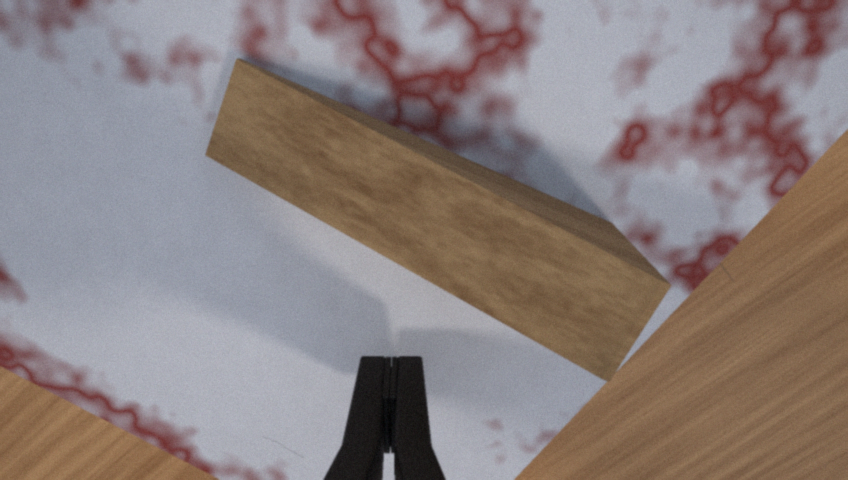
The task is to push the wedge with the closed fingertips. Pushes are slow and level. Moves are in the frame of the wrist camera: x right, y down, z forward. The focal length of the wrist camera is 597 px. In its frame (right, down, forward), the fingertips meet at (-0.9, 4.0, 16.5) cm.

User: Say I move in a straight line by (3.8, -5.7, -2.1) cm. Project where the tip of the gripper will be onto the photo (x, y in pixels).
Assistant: (544, 168)

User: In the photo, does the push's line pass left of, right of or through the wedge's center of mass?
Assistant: Right of it

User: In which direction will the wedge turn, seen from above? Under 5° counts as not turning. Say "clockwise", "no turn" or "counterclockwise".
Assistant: counterclockwise

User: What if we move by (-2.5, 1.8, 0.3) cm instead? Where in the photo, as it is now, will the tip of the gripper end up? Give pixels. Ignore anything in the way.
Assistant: (303, 445)

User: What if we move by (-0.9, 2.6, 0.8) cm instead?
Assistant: (362, 469)
